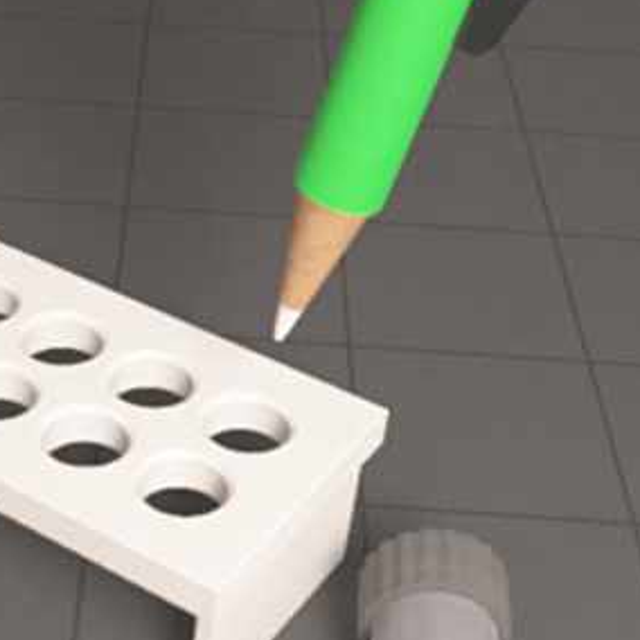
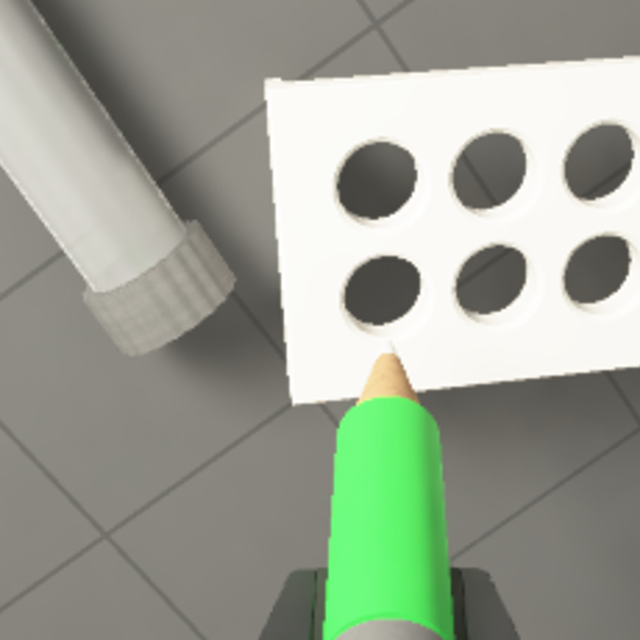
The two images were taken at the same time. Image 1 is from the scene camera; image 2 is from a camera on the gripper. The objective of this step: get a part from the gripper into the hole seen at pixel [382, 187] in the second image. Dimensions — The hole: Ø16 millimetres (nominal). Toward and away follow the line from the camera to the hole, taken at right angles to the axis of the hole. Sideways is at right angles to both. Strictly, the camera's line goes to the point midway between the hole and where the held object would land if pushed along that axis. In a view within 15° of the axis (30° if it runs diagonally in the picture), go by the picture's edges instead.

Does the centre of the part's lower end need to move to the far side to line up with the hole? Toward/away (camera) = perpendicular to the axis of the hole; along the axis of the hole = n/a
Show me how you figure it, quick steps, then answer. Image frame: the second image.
The second image: leading end at (388, 343), hole at (382, 187)
The first image: leading end at (277, 337), hole at (183, 482)
Let g be the gap along the axis, d the offset away from the second image's camera, and s the offset to the right in the second image
s ≈ -13.1 mm
In the second image it looks 21.8 mm out along the axis: 0.28 g + 0.95 d + 0.1 s = 21.8
In the first image it looks 26.5 mm out along the axis: 0.75 g + 0.66 d + 0.04 s = 26.5
Solving: g = 19.7 mm, d = 18.5 mm
Answer: No
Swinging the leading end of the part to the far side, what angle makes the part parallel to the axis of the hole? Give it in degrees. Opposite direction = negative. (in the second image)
2
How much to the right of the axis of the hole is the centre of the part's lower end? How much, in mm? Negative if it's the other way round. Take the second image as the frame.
-13.1
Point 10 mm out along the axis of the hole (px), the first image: (187, 438)
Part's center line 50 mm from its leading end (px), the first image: (383, 77)
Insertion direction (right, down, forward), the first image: [-0.03, 0.74, 0.67]
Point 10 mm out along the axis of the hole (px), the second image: (391, 200)
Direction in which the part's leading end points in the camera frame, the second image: [0.00, -0.47, 0.88]
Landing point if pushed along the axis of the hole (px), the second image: (369, 306)
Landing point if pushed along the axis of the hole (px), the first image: (266, 426)
